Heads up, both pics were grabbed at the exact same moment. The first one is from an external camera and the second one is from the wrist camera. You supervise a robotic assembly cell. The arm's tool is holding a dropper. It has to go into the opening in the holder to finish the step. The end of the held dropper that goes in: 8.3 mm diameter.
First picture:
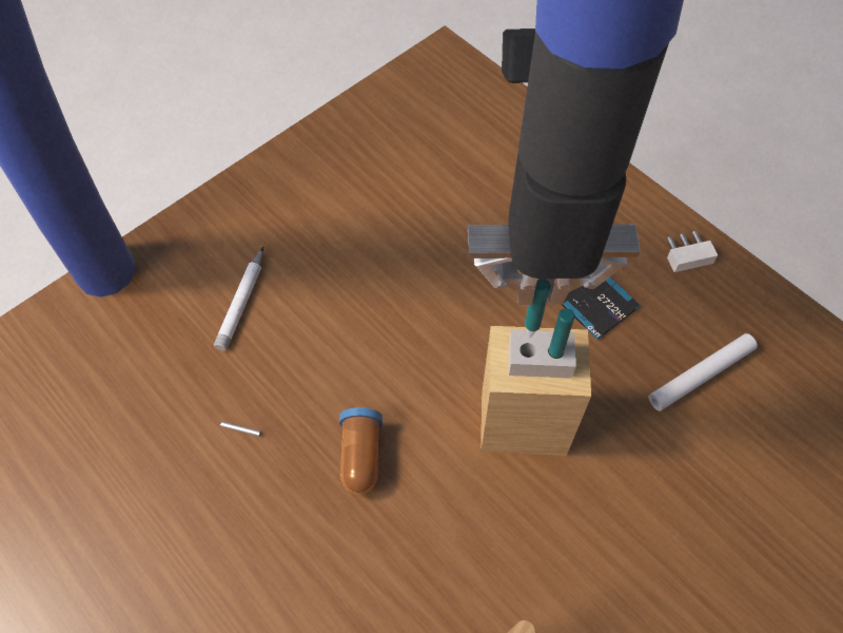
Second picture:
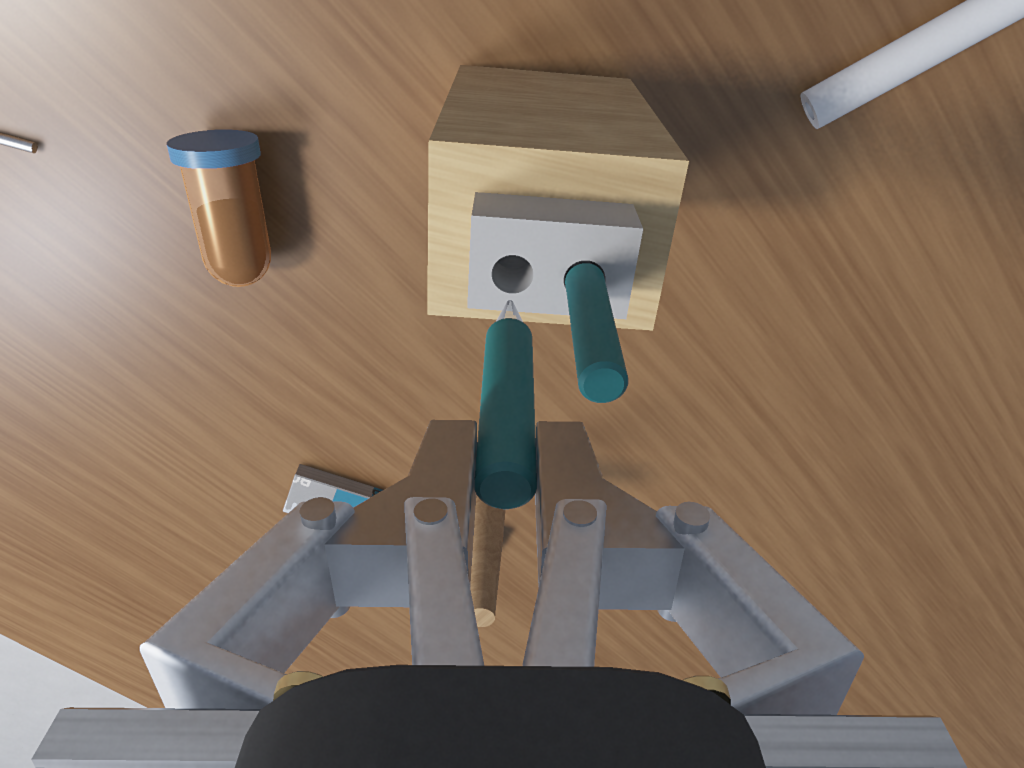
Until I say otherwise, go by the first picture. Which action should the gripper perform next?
It's lined up and straight, so slide it straight in.
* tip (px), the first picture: (529, 337)
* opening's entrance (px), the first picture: (527, 350)
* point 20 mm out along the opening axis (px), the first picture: (531, 335)
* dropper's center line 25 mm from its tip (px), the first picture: (534, 317)
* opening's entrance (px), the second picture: (512, 274)
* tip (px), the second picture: (510, 303)
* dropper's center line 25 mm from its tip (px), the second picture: (508, 359)
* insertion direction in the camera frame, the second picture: [0.01, -0.55, 0.83]
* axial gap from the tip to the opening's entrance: 17.1 mm
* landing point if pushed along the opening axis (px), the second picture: (510, 272)
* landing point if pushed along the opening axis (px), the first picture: (527, 349)
